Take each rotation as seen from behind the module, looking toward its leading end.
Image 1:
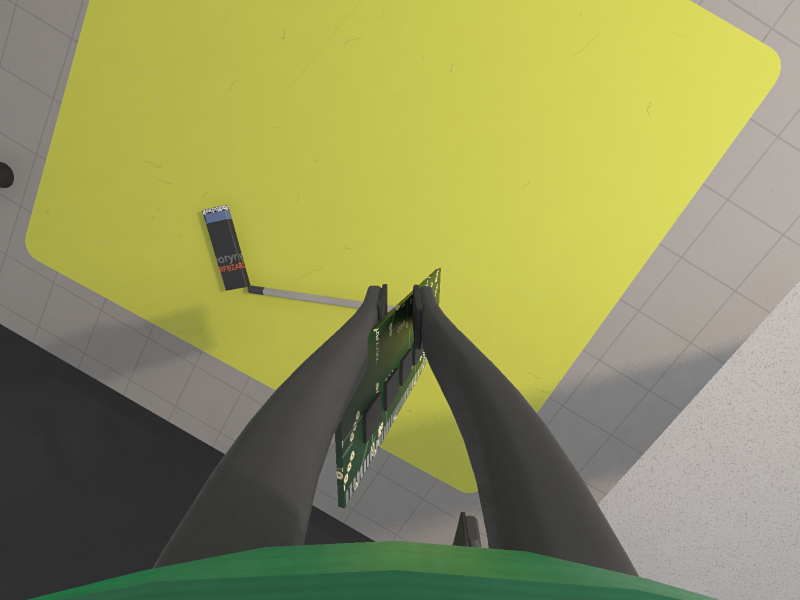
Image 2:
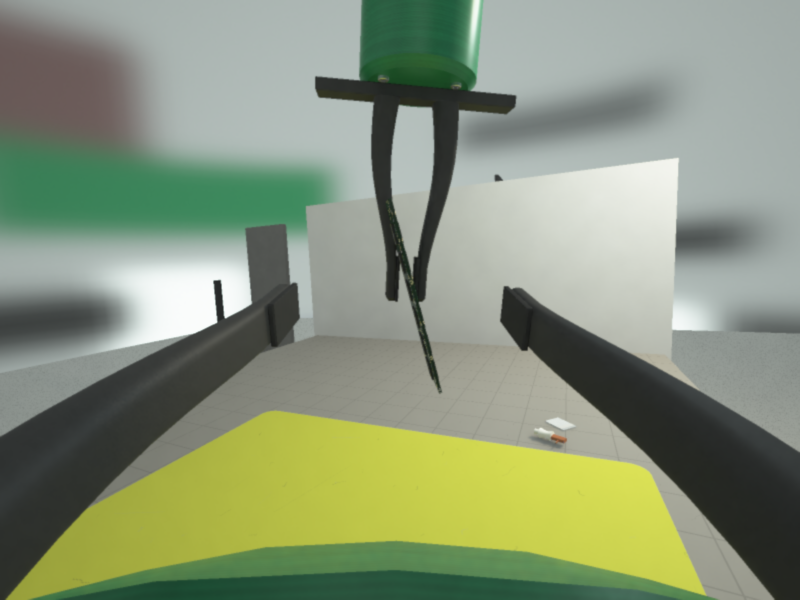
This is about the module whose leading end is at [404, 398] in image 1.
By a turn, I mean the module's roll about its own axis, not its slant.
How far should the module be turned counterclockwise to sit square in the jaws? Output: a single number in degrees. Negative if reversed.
+18
